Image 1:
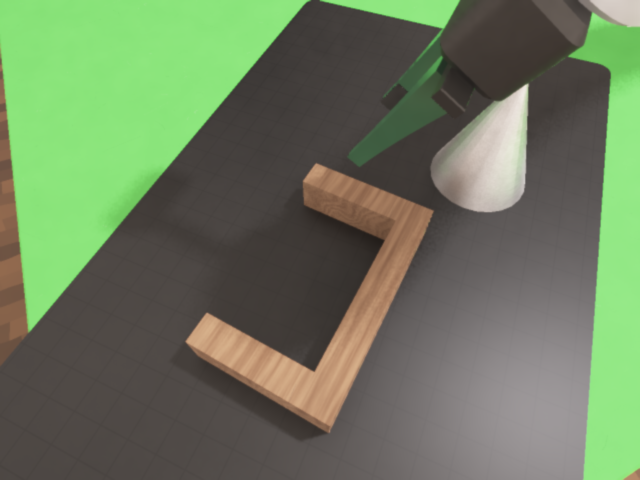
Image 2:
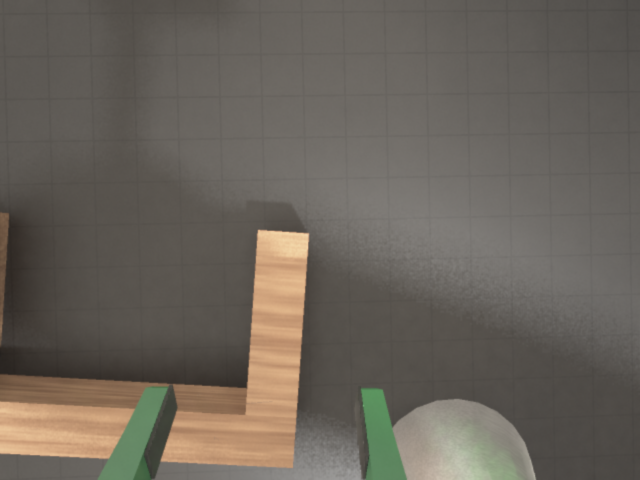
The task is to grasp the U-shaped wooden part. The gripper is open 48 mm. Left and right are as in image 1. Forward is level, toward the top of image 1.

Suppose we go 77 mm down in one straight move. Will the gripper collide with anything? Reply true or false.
false
